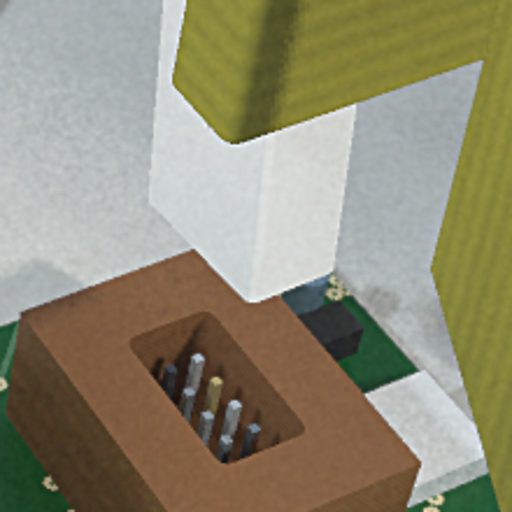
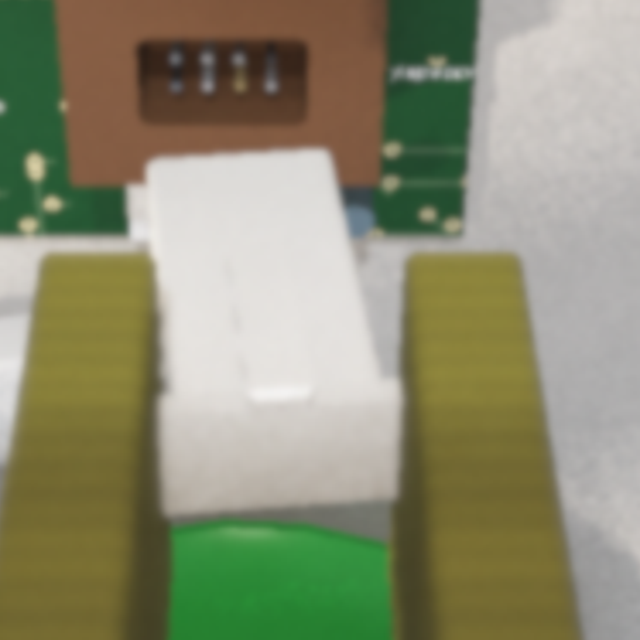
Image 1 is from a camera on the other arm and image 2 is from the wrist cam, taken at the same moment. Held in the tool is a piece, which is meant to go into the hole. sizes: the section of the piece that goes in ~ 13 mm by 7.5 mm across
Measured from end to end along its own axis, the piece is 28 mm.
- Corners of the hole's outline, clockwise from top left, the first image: (124, 340), (208, 308), (309, 431), (222, 467)
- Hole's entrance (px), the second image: (223, 83)
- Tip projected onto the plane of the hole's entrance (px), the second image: (242, 87)
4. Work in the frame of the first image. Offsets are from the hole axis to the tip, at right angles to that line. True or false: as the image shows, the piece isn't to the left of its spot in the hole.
False
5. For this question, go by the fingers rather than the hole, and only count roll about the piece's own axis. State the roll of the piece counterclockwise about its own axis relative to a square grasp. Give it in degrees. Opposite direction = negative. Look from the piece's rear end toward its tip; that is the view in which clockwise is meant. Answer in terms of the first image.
0
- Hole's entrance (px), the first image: (215, 385)
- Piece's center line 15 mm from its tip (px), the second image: (260, 323)
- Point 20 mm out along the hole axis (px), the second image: (216, 236)
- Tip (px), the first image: (238, 236)
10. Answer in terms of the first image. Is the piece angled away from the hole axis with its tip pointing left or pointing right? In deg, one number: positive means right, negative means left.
5
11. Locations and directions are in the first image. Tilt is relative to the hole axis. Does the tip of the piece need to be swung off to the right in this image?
No.
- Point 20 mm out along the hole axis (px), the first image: (259, 198)
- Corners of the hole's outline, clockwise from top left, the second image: (135, 39), (309, 39), (308, 125), (139, 125)
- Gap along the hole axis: 14.6 mm
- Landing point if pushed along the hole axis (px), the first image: (208, 369)
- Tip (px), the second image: (239, 195)
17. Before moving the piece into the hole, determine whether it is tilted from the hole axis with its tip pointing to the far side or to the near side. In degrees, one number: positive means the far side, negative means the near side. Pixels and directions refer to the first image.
-4
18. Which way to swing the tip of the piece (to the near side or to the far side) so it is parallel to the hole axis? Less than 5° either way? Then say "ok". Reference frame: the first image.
ok
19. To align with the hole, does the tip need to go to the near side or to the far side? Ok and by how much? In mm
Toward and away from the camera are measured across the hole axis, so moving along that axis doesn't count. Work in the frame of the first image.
1.3 mm to the near side
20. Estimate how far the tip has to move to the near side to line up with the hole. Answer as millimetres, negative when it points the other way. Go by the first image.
1.3
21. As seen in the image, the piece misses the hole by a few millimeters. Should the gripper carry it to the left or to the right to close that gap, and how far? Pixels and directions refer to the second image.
To the left, 1.5 mm
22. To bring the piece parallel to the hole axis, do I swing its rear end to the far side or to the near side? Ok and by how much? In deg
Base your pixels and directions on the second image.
1° to the far side
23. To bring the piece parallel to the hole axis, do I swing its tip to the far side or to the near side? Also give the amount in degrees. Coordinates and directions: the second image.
1° to the near side
